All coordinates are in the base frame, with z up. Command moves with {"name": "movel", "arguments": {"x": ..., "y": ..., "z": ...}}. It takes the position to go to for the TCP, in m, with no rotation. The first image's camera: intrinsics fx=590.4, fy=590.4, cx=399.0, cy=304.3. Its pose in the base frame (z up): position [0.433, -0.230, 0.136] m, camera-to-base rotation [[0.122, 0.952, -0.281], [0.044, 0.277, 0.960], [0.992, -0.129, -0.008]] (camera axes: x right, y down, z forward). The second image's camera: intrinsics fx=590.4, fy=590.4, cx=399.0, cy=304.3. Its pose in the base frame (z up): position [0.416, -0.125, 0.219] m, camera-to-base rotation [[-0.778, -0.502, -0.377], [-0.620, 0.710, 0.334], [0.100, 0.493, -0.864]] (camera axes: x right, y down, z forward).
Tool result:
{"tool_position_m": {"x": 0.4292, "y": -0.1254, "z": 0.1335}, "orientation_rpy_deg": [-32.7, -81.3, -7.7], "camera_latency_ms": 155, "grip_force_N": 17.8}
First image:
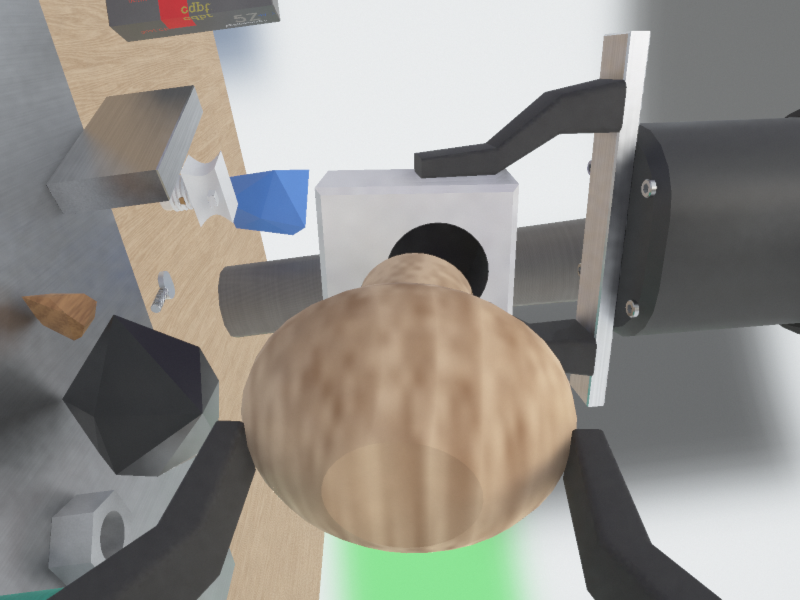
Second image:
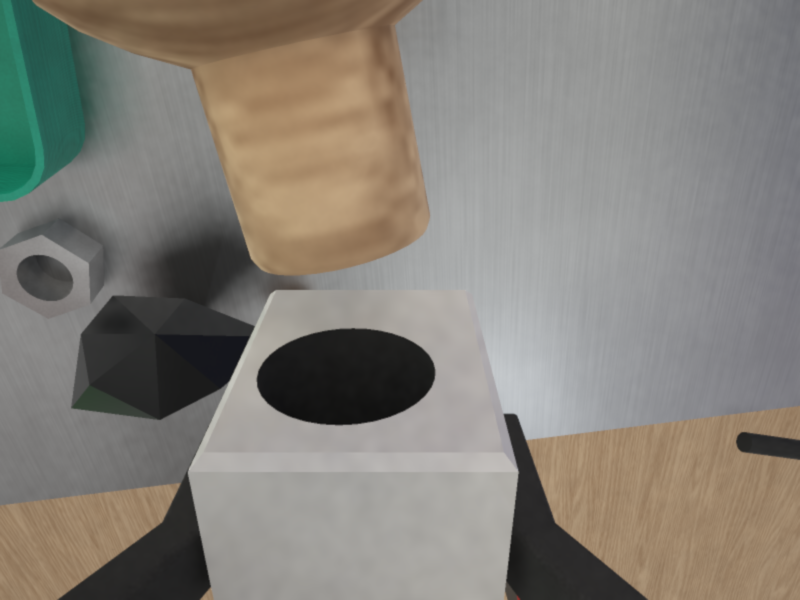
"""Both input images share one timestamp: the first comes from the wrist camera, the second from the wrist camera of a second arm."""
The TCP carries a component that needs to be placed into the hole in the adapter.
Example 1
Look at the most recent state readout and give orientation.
[-32.7, -81.3, -7.7]
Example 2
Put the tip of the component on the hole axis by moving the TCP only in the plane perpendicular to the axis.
{"name": "movel", "arguments": {"x": 0.4296, "y": -0.1255, "z": 0.1391}}
